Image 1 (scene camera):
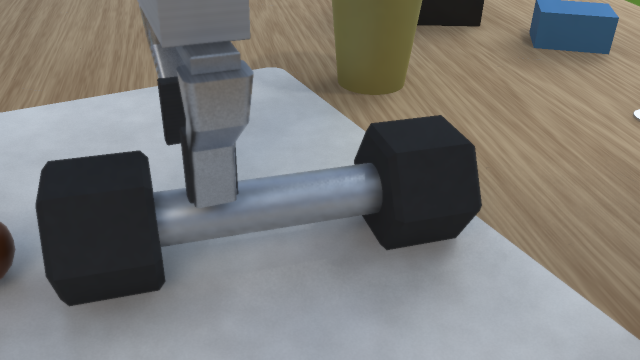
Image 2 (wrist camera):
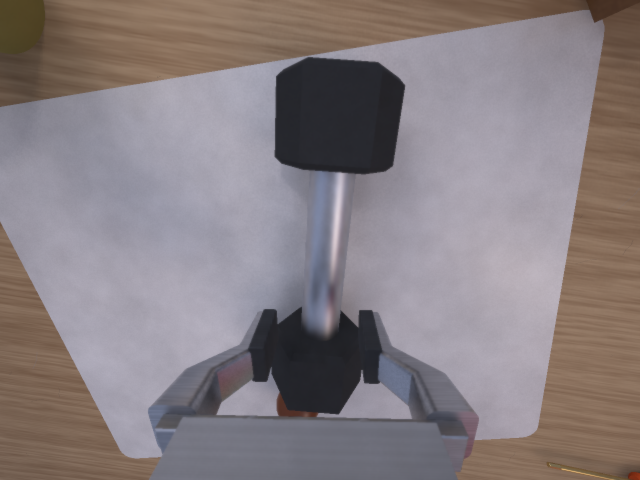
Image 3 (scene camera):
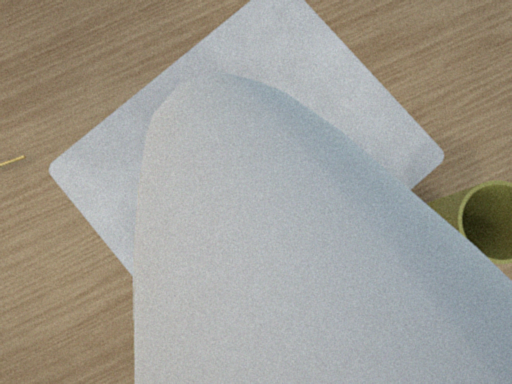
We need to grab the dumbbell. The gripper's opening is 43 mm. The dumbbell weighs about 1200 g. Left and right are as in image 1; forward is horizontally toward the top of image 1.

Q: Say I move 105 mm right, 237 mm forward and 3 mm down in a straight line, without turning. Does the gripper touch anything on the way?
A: Yes
